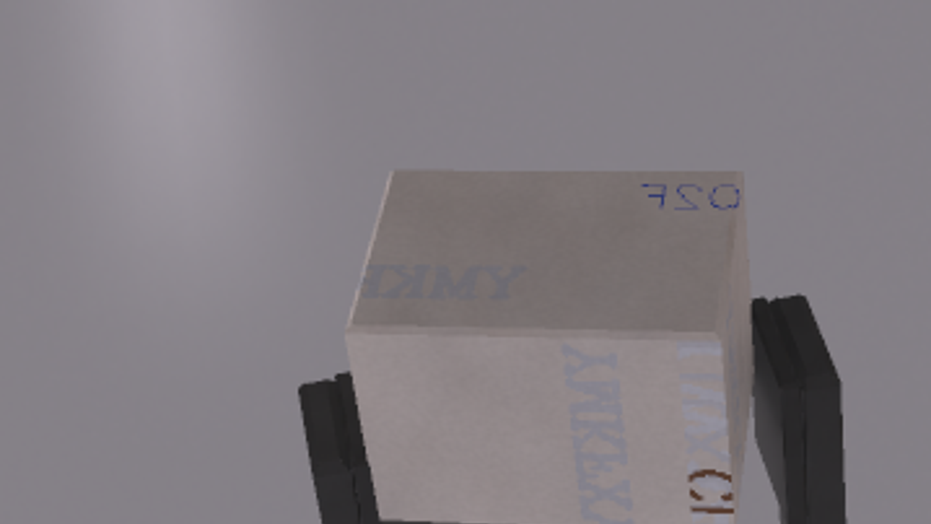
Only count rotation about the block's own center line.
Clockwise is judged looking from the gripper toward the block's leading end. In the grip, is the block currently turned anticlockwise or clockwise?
Anticlockwise
